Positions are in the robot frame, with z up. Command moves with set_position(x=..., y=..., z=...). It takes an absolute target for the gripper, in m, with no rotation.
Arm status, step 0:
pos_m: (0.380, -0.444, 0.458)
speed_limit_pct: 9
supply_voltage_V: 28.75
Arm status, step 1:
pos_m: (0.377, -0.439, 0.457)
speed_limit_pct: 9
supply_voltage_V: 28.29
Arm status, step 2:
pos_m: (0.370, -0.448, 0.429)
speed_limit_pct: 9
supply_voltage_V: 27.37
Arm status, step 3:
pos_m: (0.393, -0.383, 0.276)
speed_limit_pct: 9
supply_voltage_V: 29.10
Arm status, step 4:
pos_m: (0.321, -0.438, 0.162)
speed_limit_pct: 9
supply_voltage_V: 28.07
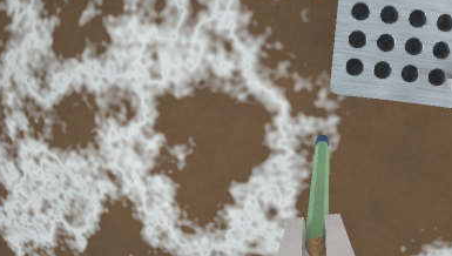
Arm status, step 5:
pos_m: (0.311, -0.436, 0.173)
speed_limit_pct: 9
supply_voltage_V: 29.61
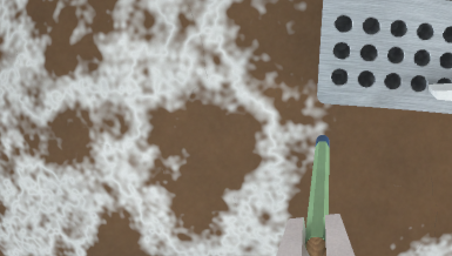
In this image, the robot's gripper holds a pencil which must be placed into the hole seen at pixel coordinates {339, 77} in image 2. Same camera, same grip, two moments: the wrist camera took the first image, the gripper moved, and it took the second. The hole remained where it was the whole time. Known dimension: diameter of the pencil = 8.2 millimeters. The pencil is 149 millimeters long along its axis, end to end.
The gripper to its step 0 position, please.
set_position(x=0.380, y=-0.444, z=0.458)

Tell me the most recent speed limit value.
9%

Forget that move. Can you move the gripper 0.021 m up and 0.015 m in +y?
set_position(x=0.311, y=-0.421, z=0.194)
